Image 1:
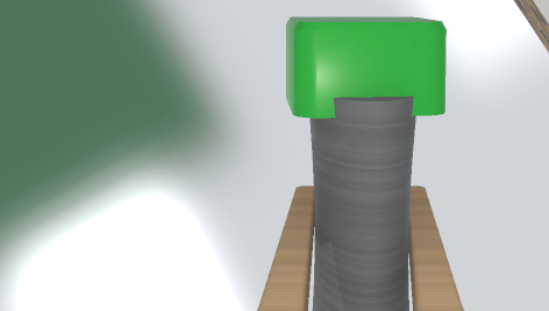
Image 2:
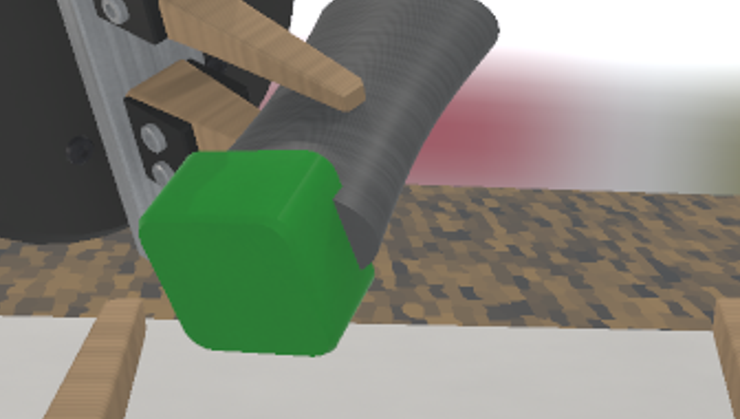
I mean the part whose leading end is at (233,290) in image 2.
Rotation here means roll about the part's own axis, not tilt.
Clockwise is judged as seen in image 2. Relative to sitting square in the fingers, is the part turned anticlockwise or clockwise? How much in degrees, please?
9.1° anticlockwise
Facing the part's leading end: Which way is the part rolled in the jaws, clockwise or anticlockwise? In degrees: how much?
9.1° anticlockwise
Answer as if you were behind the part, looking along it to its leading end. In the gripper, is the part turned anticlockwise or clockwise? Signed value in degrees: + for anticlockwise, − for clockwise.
-9.1
